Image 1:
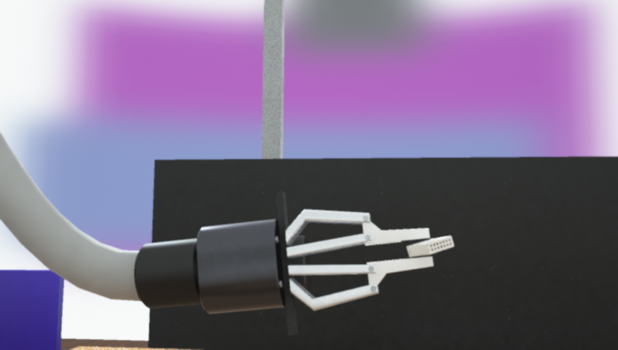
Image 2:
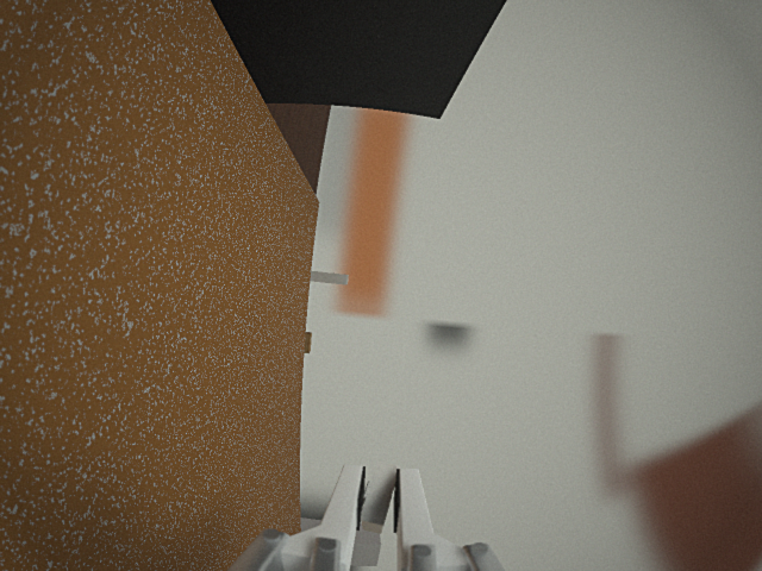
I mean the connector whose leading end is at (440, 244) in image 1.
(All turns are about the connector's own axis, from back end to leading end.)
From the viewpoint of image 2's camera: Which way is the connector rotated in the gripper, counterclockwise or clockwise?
Clockwise
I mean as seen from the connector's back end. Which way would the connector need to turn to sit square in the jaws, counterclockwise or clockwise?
Counterclockwise
